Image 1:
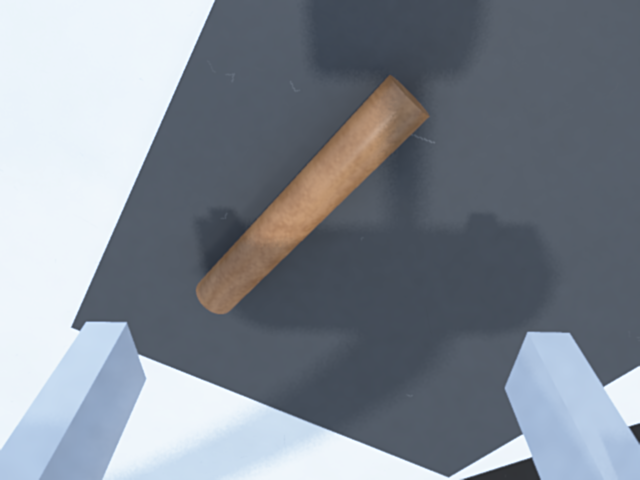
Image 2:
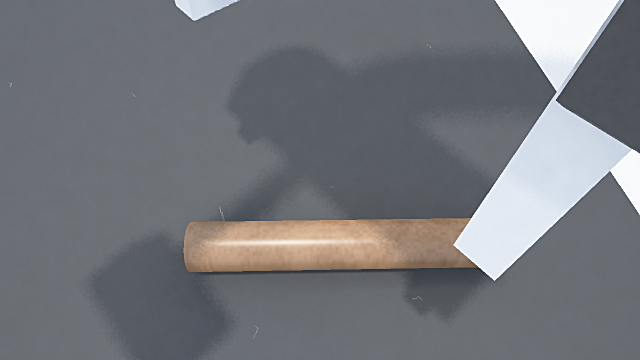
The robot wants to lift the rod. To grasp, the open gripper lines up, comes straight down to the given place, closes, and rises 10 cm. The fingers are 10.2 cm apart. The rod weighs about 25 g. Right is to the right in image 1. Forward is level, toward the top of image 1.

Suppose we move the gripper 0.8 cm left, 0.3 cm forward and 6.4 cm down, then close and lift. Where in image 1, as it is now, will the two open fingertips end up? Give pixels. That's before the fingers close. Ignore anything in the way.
[178, 217] and [436, 222]

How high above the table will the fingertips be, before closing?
2.3 cm

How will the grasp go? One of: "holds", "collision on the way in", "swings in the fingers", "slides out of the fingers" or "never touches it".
never touches it
